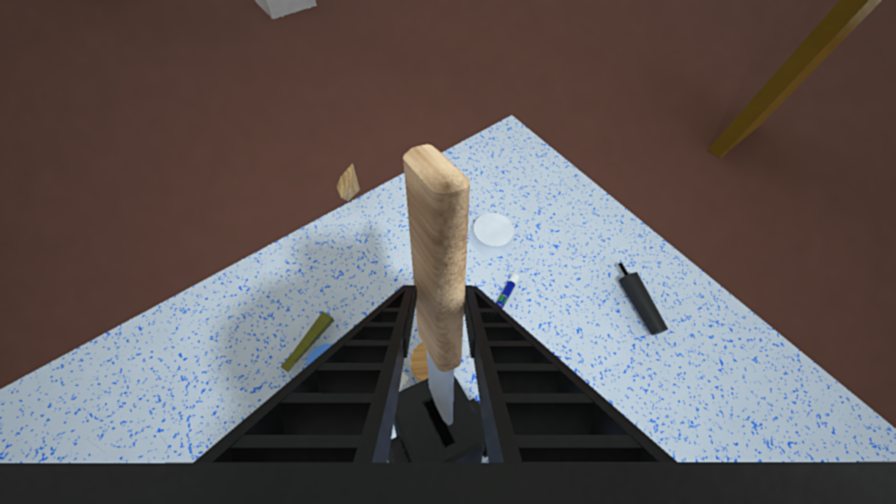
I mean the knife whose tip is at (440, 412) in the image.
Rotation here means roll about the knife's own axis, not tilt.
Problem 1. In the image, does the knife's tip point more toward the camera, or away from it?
away
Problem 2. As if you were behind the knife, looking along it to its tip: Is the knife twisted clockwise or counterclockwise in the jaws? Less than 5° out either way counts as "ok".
counterclockwise
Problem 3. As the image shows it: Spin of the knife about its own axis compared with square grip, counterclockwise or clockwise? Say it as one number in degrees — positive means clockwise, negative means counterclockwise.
-27
